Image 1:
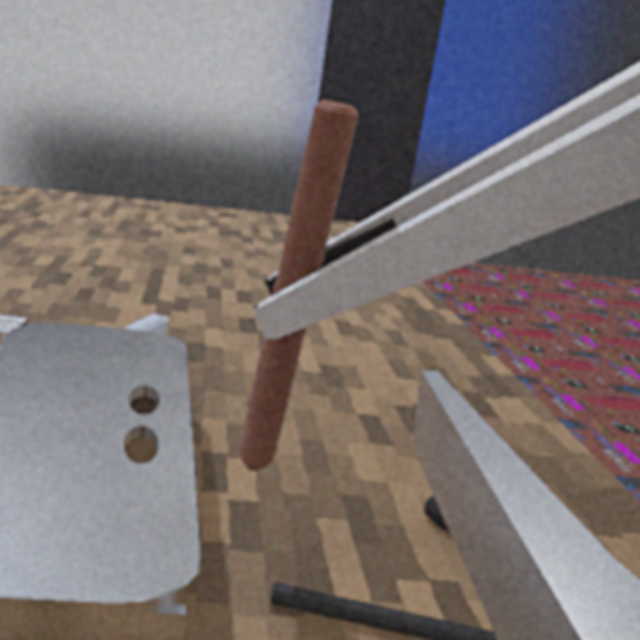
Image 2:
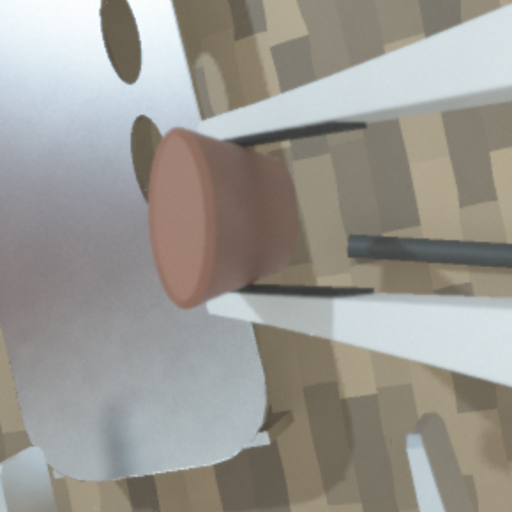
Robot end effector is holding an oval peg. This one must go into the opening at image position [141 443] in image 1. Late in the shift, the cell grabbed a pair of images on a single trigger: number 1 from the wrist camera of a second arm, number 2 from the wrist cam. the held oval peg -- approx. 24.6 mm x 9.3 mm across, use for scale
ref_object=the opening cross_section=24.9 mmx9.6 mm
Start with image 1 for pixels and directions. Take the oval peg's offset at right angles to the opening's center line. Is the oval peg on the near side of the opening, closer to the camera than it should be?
Yes
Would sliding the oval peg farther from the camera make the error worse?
No
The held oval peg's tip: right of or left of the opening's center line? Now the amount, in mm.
Right, 30.0 mm
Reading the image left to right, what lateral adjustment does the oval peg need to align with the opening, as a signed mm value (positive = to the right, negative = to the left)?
-30.0 mm
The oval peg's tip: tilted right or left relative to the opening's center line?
Left
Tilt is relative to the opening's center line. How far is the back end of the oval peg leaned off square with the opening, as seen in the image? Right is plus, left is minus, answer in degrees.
5°
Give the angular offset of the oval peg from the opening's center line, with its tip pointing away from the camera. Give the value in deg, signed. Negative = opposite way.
+1
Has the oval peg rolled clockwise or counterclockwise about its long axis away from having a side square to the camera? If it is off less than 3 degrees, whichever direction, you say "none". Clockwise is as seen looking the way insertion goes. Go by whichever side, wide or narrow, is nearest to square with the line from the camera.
none
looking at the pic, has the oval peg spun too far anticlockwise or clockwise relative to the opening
clockwise
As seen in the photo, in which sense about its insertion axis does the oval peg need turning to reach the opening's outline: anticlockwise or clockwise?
anticlockwise
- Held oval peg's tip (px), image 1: (256, 452)
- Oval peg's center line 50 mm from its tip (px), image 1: (302, 255)
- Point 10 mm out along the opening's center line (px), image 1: (143, 409)
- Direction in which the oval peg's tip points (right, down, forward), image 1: [-0.19, 0.90, 0.40]
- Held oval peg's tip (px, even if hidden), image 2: (277, 214)
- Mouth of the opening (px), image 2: (152, 165)
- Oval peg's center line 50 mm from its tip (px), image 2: (229, 216)
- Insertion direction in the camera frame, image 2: [0.40, -0.04, 0.92]
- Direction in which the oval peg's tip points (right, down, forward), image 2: [0.31, -0.04, 0.95]
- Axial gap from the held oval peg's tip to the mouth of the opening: 8.7 mm
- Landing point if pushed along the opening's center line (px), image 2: (286, 213)
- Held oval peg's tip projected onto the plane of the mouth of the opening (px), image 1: (252, 483)
